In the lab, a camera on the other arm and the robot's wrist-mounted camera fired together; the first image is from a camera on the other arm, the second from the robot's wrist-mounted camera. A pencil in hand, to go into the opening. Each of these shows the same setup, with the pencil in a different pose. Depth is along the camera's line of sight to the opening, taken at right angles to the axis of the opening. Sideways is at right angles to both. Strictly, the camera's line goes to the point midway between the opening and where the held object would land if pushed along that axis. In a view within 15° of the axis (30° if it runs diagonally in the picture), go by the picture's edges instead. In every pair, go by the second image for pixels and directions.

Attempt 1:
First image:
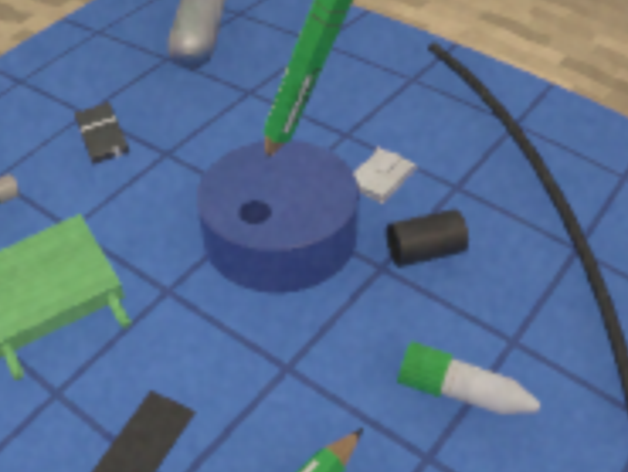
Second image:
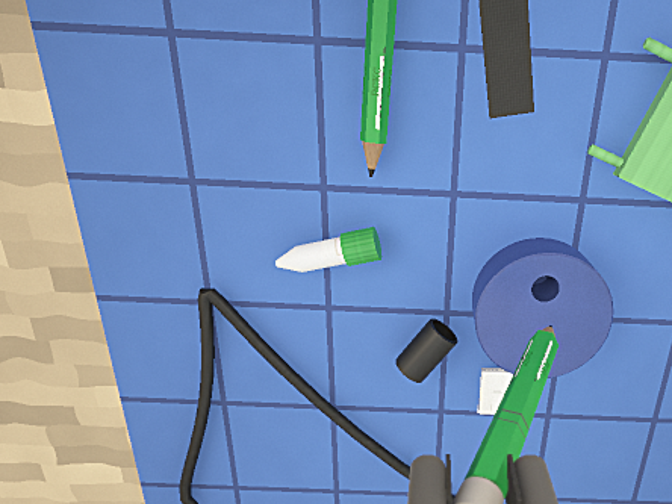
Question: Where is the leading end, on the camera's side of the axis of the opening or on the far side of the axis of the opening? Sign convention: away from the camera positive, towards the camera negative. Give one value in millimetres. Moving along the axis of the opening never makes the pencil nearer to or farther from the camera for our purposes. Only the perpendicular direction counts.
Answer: 7
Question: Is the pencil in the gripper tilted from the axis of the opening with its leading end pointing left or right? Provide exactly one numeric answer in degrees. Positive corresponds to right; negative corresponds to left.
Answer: 19
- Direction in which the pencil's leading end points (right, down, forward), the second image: [0.35, -0.40, 0.84]

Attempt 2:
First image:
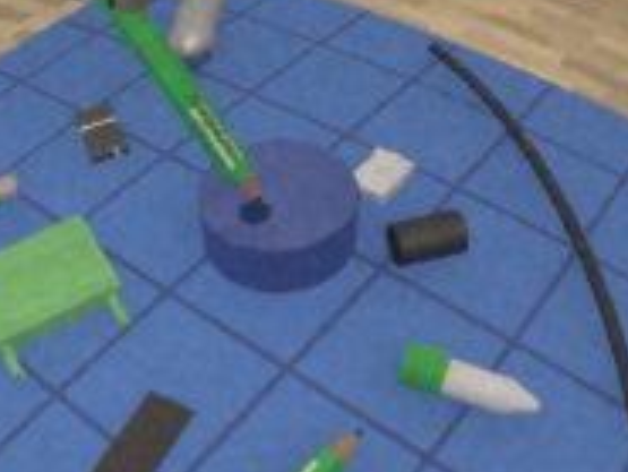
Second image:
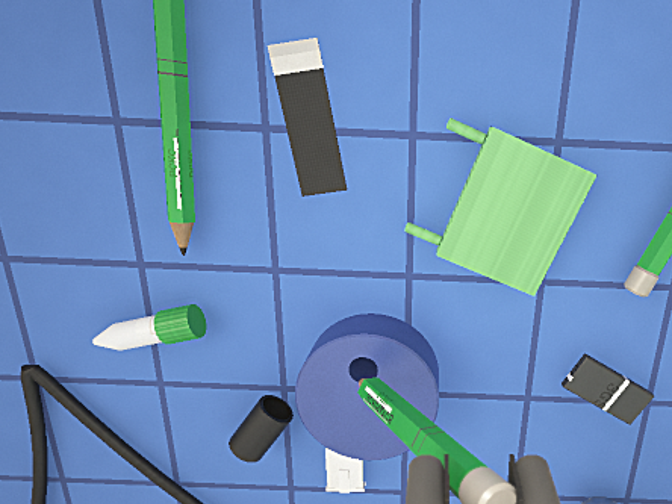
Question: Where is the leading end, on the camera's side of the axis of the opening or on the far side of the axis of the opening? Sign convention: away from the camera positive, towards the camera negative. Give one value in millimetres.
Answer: 3
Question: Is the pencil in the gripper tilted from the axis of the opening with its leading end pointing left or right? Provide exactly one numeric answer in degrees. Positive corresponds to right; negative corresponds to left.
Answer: -21
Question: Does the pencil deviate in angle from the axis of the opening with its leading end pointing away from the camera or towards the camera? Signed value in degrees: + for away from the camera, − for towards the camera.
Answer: 18
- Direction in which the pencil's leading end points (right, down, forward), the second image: [-0.43, -0.16, 0.89]
